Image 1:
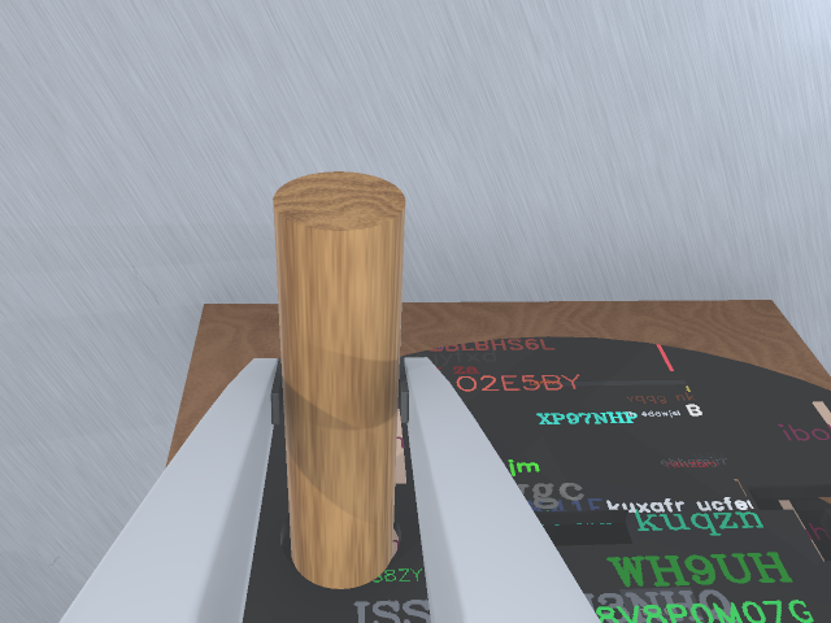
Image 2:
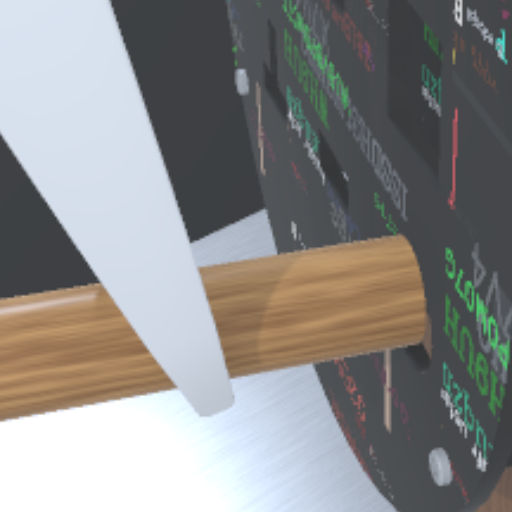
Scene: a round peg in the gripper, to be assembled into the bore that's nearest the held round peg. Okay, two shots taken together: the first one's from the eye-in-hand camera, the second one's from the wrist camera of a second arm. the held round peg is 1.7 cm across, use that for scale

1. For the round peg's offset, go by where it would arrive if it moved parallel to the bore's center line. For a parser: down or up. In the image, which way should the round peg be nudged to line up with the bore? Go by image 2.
down

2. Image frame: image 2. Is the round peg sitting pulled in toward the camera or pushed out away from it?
Pulled in toward the camera, 2.0 mm.

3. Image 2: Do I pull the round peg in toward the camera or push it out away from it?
Push it out away from the camera, 2.0 mm.

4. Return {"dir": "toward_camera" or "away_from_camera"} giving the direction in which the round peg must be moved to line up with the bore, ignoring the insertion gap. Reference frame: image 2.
{"dir": "away_from_camera"}
